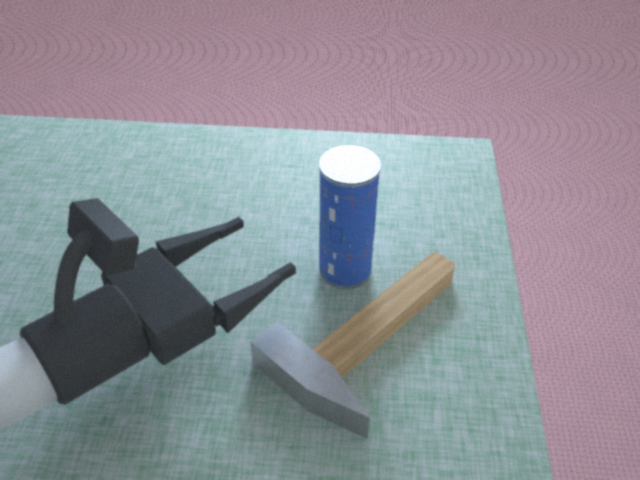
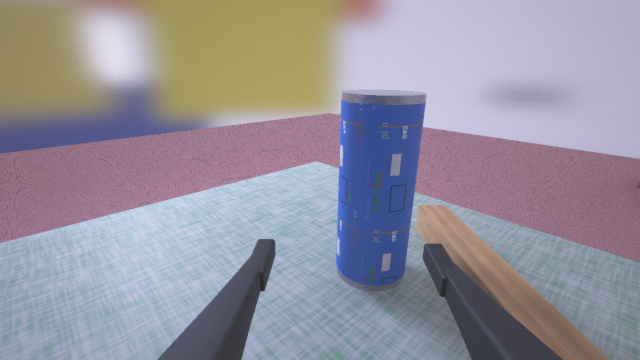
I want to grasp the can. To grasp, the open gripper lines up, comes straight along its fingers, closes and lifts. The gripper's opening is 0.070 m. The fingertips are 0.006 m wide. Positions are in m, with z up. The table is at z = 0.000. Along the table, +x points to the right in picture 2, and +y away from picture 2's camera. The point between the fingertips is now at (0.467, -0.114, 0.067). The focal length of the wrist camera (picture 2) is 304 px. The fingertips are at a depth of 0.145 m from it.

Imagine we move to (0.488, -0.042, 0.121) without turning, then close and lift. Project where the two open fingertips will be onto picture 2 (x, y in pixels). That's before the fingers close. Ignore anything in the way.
(321, 112) and (432, 114)

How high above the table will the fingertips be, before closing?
0.121 m

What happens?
It's held firmly, and lifts cleanly.

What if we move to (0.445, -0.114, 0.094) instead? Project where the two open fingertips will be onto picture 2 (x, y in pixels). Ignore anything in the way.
(224, 195) and (381, 199)

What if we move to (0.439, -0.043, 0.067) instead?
(249, 191) and (350, 193)

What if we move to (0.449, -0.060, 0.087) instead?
(258, 171) and (371, 173)

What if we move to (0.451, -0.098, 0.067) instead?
(250, 230) and (383, 233)

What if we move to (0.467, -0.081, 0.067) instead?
(283, 215) and (404, 218)

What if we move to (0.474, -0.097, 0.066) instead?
(293, 230) and (425, 234)

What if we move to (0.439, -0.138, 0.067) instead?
(199, 278) and (372, 284)

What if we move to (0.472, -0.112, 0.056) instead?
(286, 263) and (428, 267)
